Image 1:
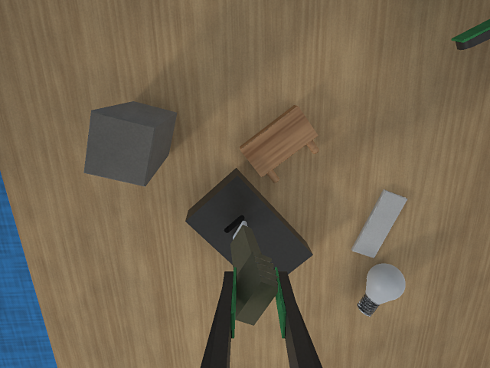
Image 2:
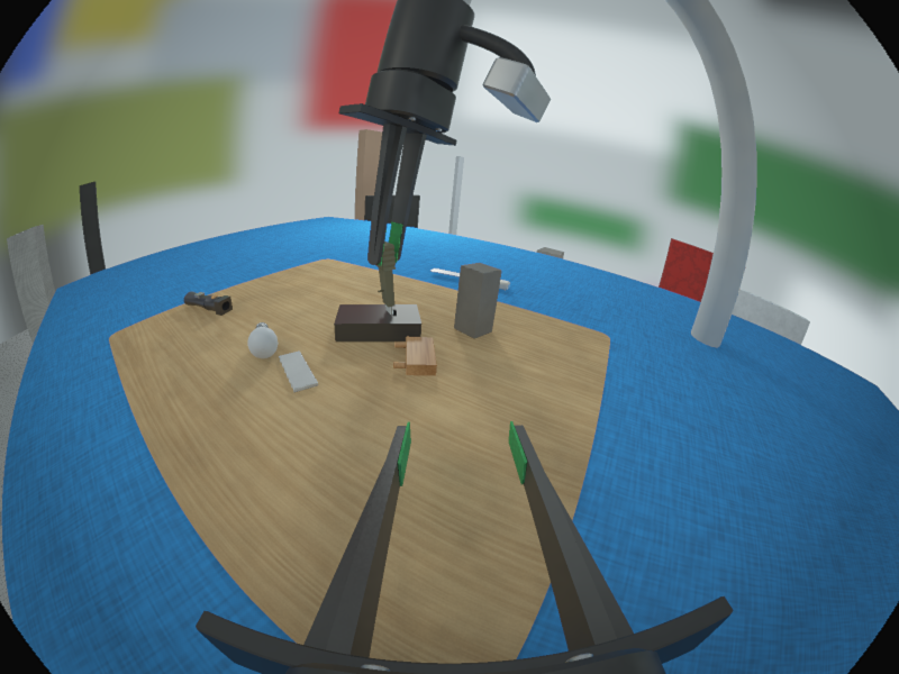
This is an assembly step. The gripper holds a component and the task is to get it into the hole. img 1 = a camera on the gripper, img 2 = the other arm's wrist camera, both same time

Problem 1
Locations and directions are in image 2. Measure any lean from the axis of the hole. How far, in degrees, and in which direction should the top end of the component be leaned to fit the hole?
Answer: 7° to the right
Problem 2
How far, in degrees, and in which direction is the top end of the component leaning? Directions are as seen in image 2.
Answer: 7° to the left
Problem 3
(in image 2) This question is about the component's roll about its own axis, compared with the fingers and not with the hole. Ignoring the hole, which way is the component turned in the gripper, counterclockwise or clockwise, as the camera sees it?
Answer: It's turned clockwise in the gripper.
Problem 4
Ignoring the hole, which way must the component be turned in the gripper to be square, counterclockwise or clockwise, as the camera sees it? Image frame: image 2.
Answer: It must be turned counterclockwise in the gripper.
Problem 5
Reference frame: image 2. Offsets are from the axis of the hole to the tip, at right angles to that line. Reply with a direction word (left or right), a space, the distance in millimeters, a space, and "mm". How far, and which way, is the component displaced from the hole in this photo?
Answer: left 4.4 mm
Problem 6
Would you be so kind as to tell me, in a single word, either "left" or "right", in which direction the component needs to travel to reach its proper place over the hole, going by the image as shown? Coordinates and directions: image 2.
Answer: right
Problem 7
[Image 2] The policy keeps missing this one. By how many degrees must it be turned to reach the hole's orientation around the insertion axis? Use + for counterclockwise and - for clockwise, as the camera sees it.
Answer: -19°
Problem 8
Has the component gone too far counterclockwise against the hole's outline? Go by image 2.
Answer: Yes
